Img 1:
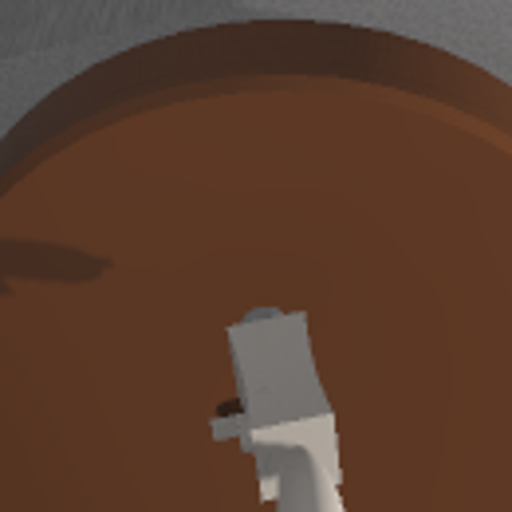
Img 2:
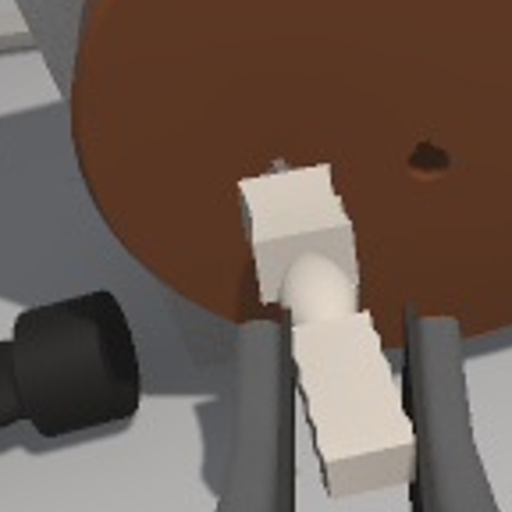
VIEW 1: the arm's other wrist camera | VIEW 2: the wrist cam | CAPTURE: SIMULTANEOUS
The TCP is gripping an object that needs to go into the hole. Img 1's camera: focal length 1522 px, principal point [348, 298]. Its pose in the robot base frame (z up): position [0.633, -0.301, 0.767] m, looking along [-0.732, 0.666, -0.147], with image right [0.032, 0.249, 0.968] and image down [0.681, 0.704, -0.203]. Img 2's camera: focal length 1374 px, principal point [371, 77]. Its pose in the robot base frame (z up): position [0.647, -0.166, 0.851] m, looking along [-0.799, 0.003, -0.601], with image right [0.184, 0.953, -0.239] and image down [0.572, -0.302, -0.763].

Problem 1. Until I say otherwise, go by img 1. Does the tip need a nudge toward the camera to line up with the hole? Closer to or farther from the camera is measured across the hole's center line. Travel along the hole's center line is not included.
No

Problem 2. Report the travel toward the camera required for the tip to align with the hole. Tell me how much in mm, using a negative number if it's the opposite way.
-21.7

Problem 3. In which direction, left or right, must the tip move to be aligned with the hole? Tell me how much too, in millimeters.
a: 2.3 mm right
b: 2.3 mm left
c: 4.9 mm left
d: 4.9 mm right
b

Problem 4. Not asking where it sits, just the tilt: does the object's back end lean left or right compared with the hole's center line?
Right

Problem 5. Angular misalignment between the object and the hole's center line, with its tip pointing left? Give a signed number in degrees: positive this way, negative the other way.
13

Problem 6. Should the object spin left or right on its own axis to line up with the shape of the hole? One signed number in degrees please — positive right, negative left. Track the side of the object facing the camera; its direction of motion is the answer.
-10

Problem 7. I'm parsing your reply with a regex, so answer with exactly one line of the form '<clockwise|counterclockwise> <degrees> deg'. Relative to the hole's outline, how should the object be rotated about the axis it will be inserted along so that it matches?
counterclockwise 10 deg

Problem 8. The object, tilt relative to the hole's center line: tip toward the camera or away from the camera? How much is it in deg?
Toward, 6°

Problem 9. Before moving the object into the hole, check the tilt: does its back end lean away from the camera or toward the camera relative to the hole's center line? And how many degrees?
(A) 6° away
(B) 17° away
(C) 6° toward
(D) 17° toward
A
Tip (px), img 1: [263, 323]
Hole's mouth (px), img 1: [238, 417]
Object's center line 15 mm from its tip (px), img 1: [286, 416]
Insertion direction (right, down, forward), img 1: [-0.01, -0.61, 0.79]
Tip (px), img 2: [281, 182]
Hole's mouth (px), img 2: [428, 163]
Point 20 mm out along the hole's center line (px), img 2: [447, 261]
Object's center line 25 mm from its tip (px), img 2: [312, 281]
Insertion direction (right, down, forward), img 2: [-0.09, -0.60, 0.80]
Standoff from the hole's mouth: 7.2 mm
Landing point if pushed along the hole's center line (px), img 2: [279, 148]
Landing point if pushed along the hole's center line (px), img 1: [265, 286]
